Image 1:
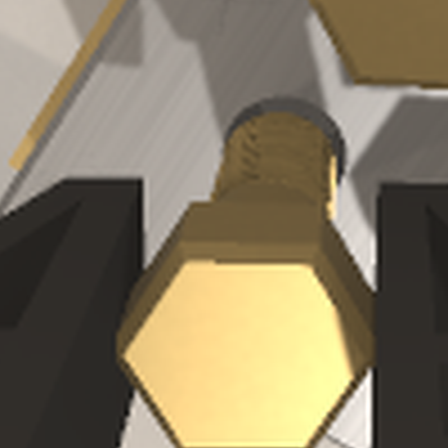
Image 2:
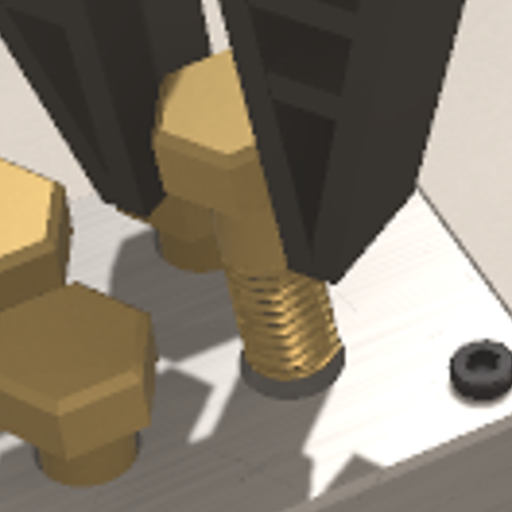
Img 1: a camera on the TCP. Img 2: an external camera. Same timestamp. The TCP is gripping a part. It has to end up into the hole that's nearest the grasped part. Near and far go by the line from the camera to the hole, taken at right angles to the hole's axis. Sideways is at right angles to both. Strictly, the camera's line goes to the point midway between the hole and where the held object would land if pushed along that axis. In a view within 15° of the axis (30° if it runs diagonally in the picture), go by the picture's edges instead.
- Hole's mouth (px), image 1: [284, 154]
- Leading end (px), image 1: [279, 162]
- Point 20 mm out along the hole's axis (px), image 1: [238, 280]
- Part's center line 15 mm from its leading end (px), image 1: [263, 255]
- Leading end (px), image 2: [292, 348]
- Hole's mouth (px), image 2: [292, 360]
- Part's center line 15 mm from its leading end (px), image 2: [261, 215]
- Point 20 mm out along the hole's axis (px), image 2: [267, 188]
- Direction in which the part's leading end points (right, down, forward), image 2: [0.09, 0.63, 0.77]
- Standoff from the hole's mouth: 1.5 mm
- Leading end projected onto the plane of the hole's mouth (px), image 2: [293, 360]
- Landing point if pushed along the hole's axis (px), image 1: [282, 154]

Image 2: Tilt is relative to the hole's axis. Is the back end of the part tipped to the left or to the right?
left

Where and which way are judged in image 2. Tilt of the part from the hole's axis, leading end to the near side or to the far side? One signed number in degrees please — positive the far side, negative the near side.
-3

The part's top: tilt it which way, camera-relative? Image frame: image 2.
Toward the camera.

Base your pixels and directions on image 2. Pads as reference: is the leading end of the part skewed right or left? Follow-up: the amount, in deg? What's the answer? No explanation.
0°

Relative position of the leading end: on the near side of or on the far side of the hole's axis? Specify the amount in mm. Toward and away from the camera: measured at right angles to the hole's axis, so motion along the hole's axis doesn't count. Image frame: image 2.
0.1 mm to the near side
